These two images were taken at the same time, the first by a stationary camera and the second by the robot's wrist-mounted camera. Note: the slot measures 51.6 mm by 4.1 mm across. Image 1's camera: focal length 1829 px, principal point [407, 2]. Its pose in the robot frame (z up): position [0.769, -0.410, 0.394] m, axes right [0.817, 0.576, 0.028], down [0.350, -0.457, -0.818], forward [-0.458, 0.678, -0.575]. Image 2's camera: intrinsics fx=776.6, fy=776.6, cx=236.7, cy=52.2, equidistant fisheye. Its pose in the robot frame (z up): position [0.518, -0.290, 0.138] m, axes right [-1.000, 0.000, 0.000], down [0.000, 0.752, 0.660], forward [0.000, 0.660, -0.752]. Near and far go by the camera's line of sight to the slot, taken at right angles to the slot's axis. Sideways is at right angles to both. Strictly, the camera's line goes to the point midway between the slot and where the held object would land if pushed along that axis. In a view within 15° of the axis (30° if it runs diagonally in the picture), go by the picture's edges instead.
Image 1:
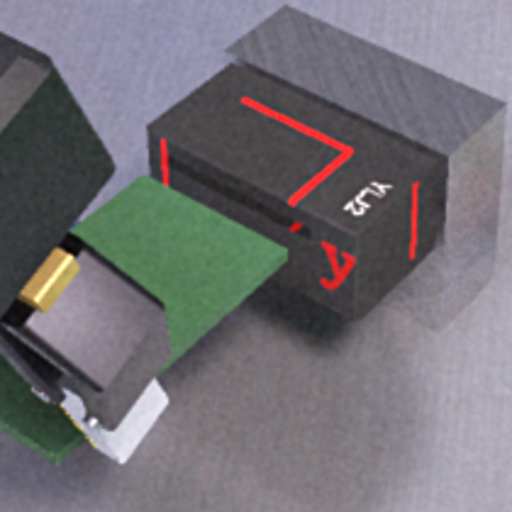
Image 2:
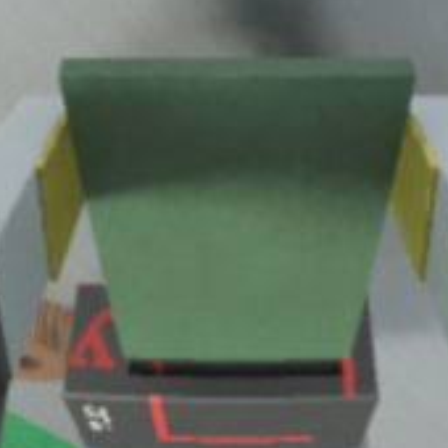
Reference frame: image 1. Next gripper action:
It's lined up and straight, so slide it straight in.
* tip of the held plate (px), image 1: [214, 215]
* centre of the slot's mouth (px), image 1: [237, 197]
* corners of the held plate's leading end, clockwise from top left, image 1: [143, 173], [288, 249], [288, 259], [144, 183]
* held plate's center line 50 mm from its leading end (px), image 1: [87, 321]
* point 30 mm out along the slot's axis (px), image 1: [165, 256]
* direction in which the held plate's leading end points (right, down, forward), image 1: [0.58, -0.46, 0.67]
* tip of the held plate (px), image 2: [236, 352]
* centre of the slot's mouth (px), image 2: [236, 370]
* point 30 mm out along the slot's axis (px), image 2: [236, 308]
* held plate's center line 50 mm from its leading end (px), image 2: [237, 224]
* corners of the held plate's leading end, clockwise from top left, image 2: [125, 343], [348, 343], [349, 357], [124, 357]
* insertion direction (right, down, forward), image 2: [0.00, 0.75, 0.66]
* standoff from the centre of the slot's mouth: 10 mm
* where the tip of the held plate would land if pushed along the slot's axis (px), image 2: [236, 370]
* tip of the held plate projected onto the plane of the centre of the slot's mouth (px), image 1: [236, 196]
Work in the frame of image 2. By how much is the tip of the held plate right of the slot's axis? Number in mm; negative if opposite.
0
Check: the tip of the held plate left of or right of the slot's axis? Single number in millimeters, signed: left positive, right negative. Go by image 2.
0
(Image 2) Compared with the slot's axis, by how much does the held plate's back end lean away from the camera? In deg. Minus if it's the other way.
0.3
